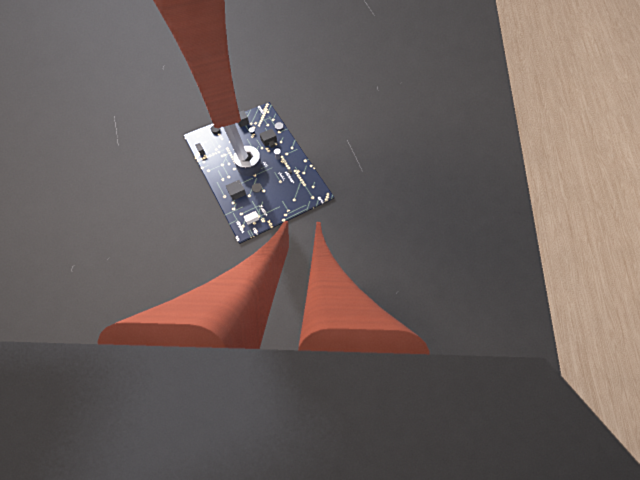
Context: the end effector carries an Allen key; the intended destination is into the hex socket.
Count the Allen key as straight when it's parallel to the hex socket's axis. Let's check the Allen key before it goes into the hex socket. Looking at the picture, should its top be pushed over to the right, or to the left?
Right

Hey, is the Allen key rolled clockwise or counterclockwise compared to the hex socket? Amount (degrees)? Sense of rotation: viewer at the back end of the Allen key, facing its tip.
3 degrees clockwise

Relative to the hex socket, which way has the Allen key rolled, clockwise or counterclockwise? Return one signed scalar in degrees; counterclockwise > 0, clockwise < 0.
-3

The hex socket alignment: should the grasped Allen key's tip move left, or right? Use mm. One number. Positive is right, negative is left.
3

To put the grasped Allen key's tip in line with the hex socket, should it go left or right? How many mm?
3 mm right

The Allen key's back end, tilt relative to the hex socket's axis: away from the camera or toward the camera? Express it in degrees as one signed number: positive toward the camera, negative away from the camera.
8

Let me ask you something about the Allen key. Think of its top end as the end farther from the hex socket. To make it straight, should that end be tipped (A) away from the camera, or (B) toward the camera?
A
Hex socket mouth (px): (246, 156)
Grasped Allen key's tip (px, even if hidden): (242, 156)
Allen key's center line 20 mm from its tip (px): (235, 140)
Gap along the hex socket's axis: 1 mm
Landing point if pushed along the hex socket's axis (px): (242, 156)
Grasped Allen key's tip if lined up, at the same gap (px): (246, 155)
